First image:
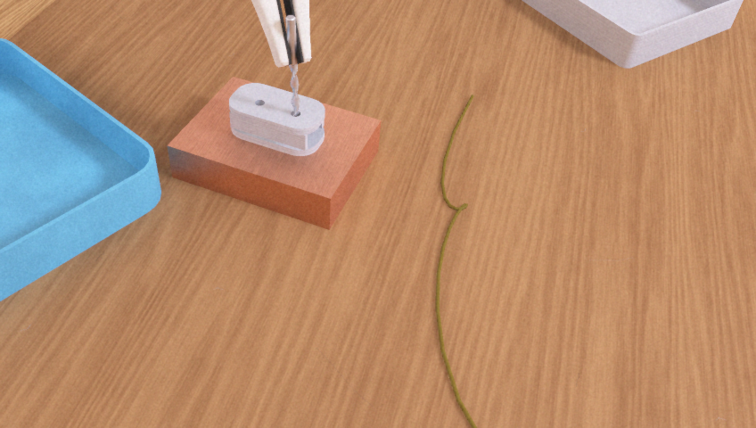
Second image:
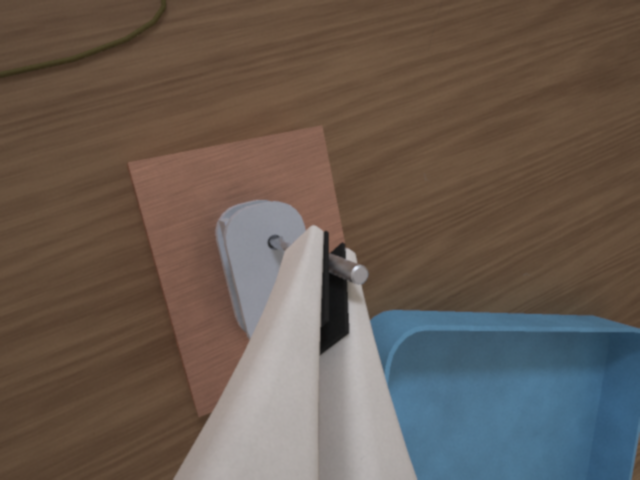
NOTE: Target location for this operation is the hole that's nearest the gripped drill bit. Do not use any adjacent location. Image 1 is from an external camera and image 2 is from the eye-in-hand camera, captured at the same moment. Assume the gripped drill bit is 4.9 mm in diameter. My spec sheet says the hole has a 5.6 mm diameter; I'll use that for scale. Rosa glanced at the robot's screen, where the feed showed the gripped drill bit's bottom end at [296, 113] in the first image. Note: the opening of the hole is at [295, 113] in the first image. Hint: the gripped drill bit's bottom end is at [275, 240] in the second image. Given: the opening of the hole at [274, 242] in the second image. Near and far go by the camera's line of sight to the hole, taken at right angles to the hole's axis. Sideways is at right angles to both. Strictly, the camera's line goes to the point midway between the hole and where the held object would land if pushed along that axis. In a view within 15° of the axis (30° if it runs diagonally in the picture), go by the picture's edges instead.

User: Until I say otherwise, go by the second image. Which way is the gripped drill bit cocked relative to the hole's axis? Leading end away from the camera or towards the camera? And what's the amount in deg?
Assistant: towards, 2°
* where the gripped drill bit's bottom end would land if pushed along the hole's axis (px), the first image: [296, 114]
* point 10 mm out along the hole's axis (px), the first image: [295, 99]
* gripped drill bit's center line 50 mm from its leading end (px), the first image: [291, 36]
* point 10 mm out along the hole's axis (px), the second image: [283, 245]
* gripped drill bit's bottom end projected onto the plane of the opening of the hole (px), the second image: [275, 240]

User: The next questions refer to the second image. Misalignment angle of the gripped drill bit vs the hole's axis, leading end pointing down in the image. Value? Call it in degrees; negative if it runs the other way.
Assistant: -1
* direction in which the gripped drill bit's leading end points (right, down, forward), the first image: [-0.03, 0.70, 0.72]
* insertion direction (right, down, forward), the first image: [-0.07, 0.71, 0.70]
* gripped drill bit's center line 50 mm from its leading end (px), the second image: [339, 266]

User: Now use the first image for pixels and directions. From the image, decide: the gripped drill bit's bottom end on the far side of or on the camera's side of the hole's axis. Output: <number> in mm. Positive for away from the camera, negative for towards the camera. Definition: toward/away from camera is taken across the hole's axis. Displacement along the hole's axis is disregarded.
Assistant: -0.6
